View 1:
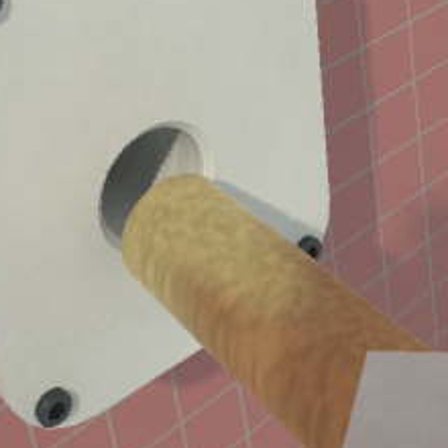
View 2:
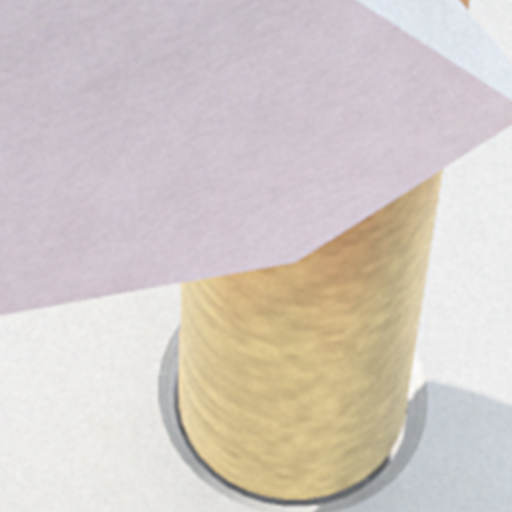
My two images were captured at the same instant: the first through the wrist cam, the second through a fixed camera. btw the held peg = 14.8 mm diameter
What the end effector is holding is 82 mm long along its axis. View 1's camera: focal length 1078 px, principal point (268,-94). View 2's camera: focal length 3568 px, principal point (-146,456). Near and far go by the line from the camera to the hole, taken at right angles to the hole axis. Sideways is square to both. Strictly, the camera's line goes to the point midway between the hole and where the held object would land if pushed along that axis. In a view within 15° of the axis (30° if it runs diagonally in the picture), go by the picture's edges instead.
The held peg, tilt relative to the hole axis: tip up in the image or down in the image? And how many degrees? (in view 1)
Up, 3.3 degrees
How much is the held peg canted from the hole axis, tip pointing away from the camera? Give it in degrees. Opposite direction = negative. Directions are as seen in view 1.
3.2
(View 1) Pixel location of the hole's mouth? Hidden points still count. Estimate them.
(159,188)
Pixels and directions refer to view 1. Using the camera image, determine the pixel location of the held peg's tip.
(166,222)
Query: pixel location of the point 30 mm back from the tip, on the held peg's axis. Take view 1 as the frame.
(312,350)
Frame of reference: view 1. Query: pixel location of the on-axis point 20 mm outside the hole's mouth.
(258,257)
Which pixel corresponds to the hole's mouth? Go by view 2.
(292,393)
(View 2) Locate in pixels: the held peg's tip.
(291,407)
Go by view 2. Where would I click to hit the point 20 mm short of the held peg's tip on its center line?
(303,268)
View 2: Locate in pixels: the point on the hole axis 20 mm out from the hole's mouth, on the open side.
(328,247)
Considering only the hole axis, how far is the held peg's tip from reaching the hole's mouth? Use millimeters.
3.7 mm
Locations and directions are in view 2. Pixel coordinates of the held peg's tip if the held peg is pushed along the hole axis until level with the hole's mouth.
(285,432)
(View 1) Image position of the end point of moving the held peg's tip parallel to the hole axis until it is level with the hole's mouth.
(149,210)
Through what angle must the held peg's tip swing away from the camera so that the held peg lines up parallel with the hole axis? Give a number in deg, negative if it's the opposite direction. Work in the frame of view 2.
-2.6
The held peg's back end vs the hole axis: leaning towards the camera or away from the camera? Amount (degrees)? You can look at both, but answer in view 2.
Towards, 2.6 degrees
